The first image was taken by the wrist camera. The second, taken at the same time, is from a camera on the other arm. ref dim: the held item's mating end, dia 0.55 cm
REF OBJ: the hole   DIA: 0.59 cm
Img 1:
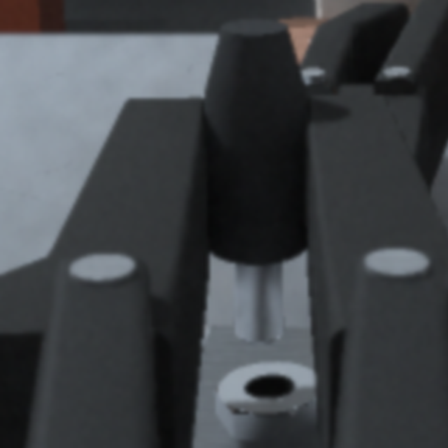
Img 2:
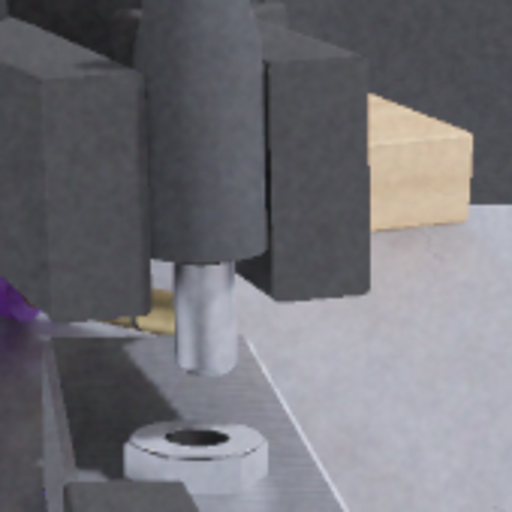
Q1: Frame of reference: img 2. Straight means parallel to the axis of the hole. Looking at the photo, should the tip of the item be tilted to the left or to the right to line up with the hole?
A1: To the left.
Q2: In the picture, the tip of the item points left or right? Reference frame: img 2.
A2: right
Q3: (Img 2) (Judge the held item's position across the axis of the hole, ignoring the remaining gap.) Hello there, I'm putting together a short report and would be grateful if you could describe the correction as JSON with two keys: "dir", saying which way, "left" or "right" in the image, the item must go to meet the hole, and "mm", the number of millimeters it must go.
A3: {"dir": "left", "mm": 0.8}
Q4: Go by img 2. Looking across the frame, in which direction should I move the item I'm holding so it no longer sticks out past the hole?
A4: To the left.
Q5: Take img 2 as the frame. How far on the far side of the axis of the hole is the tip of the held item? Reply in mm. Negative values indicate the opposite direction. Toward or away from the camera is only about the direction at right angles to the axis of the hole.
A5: 0.4
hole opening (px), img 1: [269, 386]
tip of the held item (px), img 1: [259, 337]
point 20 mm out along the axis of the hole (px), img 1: [260, 221]
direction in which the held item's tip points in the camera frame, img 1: [0.01, 0.98, 0.21]
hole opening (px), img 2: [197, 438]
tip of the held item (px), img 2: [206, 370]
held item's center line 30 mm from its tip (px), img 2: [197, 33]
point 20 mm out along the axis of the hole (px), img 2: [199, 218]
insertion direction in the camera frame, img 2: [0.01, 0.97, 0.23]
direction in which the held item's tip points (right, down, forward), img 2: [0.05, 0.97, 0.24]
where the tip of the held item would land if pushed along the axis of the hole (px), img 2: [206, 437]
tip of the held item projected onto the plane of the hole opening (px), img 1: [262, 388]
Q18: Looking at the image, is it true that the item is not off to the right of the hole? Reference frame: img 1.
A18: Yes
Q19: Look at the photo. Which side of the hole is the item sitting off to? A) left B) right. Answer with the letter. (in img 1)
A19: A
